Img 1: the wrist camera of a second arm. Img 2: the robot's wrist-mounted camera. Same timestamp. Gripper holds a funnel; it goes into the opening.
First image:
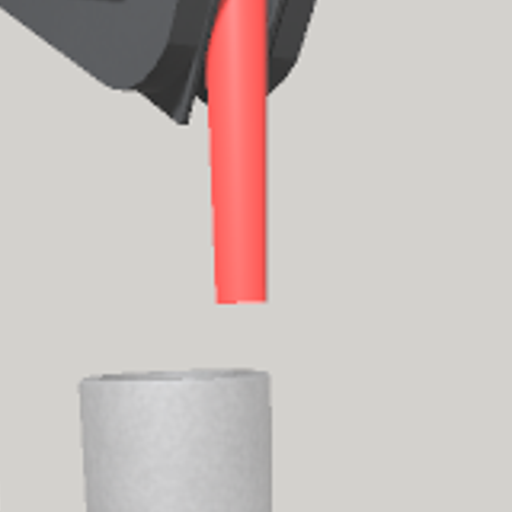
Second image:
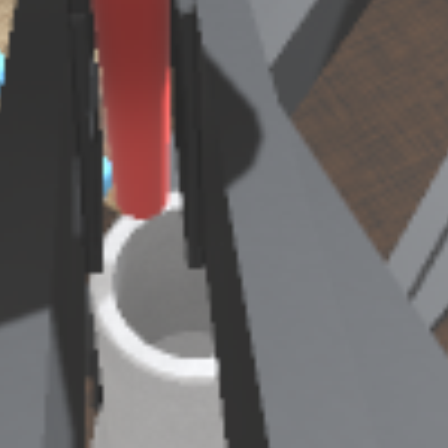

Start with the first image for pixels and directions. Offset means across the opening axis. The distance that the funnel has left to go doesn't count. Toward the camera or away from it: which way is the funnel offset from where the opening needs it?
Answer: Toward
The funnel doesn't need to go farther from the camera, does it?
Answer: Yes, it does.
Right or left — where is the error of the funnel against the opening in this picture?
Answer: Right
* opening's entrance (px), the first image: (174, 375)
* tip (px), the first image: (241, 302)
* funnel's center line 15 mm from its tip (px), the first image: (237, 131)
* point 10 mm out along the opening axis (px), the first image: (170, 268)
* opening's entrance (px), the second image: (194, 280)
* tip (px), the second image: (141, 194)
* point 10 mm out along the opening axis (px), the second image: (194, 228)
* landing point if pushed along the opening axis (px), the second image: (143, 229)
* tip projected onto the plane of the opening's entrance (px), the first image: (242, 373)
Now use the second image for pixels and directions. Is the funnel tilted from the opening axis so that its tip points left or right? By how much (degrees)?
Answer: 0 deg
